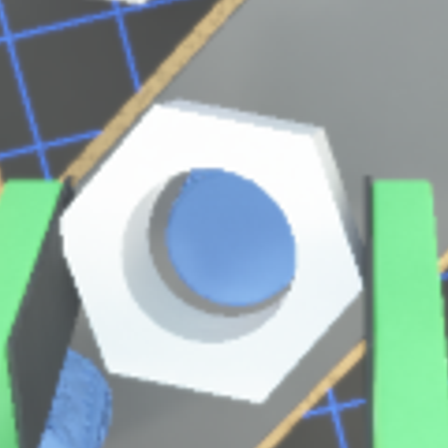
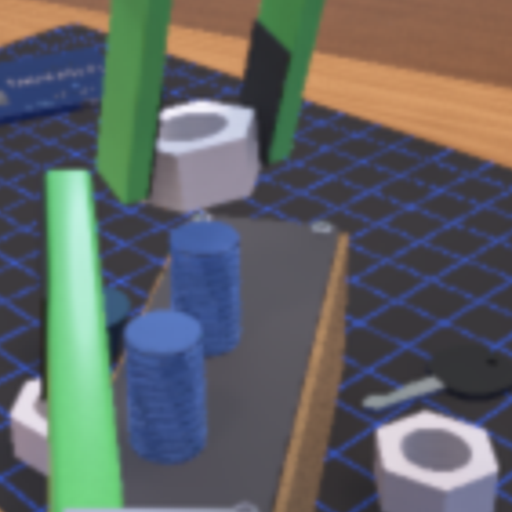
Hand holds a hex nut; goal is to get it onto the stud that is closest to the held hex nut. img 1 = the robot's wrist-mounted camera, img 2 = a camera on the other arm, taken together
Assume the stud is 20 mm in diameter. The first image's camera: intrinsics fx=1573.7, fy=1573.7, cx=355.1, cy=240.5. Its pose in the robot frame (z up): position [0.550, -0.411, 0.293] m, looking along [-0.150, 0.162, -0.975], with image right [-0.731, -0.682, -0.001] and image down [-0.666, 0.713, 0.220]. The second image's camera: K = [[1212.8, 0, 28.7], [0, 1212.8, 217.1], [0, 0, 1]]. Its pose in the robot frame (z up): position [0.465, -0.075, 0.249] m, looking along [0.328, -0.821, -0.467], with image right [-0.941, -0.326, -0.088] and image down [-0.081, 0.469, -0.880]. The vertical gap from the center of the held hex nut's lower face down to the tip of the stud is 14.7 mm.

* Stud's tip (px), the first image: (235,239)
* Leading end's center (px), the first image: (228,236)
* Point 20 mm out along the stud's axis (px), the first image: (223,274)
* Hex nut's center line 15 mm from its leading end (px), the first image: (211,253)
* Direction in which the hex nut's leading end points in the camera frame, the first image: [0.06, -0.14, 0.99]
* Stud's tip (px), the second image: (204,235)
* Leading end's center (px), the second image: (197,183)
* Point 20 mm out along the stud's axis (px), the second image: (202,171)
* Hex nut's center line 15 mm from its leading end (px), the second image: (190,133)
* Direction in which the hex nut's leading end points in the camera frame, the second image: [0.18, 0.89, 0.41]
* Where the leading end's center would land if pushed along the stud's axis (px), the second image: (198,230)
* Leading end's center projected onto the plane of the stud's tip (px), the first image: (237,213)
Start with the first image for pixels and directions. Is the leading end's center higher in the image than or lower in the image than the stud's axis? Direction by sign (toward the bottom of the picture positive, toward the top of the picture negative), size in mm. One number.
-3.6
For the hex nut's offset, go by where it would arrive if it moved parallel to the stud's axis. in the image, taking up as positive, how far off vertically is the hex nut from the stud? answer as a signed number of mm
+3.6 mm
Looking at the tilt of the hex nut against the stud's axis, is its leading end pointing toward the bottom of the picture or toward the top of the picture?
Down
